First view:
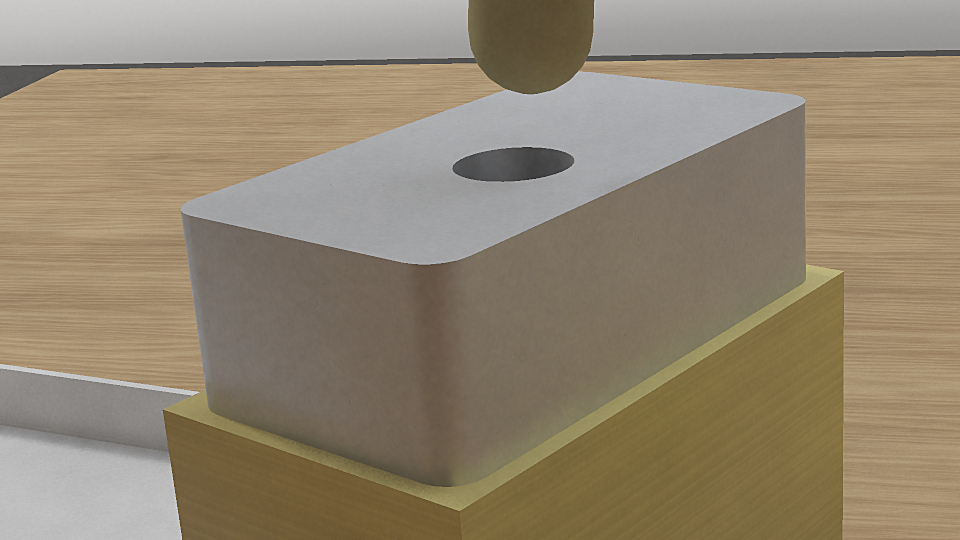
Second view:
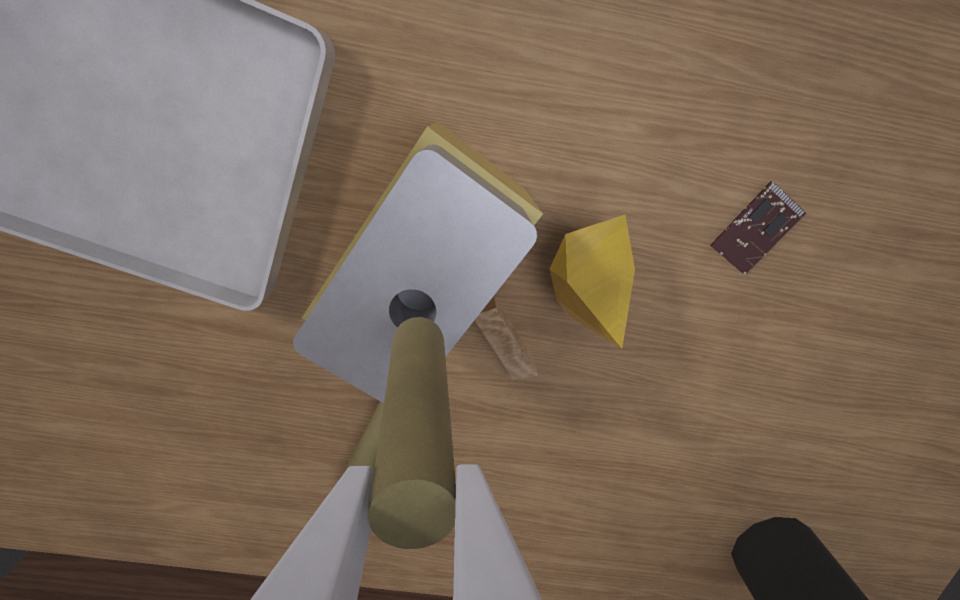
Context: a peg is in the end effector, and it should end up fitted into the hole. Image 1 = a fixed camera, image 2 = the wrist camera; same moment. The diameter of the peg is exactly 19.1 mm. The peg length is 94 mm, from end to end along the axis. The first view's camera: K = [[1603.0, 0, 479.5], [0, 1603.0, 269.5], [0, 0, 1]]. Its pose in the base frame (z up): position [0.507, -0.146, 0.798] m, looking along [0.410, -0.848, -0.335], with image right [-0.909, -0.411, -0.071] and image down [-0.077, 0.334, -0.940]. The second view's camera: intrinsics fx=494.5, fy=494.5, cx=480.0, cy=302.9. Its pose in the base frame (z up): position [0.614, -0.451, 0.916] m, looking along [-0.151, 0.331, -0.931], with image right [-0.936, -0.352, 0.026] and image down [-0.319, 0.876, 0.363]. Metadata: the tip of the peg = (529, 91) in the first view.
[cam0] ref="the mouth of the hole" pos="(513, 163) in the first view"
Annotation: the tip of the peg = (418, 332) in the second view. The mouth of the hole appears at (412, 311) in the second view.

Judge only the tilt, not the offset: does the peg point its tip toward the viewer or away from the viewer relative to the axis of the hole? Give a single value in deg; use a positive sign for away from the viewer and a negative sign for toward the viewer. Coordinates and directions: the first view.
0.4
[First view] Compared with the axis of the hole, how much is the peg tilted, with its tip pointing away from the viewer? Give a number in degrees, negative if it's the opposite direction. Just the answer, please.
0.4
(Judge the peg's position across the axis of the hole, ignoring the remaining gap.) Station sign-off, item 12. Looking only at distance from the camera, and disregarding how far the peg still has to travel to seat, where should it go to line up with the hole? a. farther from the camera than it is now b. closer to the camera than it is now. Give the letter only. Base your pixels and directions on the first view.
a
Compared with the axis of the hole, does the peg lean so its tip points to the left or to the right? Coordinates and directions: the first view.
left
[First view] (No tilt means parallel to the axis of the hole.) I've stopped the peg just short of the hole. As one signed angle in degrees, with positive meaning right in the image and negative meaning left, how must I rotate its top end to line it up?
-4.4°
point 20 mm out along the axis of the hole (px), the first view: (505, 40)
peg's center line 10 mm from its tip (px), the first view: (530, 27)
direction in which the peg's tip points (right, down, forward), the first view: [0.00, 0.94, 0.34]
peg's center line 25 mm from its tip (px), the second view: (418, 362)
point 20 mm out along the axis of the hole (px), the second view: (407, 331)
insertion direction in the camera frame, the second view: [-0.03, -0.36, 0.93]
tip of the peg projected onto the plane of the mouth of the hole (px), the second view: (421, 319)
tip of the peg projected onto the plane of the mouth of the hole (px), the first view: (534, 169)
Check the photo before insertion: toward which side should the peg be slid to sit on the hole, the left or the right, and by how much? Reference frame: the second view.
The left, 4 mm
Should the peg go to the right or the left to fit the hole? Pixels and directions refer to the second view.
It should go to the left.
